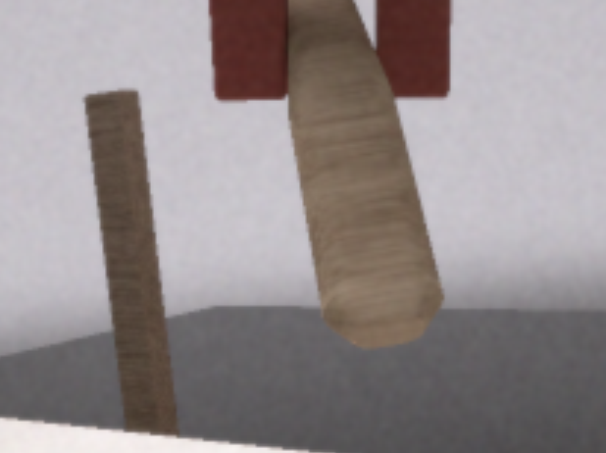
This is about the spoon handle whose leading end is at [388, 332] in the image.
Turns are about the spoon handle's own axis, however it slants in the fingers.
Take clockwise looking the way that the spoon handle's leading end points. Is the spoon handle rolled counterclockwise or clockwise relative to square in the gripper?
Clockwise
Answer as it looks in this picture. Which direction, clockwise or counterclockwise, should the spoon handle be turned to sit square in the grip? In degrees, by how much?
Clockwise, 4°
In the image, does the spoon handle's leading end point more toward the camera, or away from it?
Toward
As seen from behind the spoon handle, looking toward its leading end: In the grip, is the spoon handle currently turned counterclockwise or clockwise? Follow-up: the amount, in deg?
Clockwise, 4°
